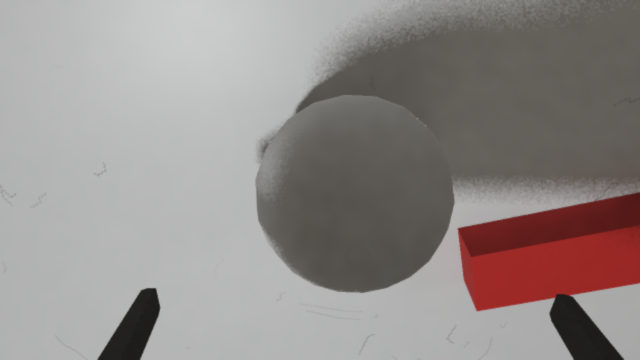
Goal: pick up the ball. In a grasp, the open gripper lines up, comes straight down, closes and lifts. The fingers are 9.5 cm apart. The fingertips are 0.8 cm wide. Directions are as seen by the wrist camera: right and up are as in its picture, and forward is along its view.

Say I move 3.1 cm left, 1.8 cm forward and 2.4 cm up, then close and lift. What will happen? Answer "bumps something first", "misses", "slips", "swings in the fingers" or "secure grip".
bumps something first
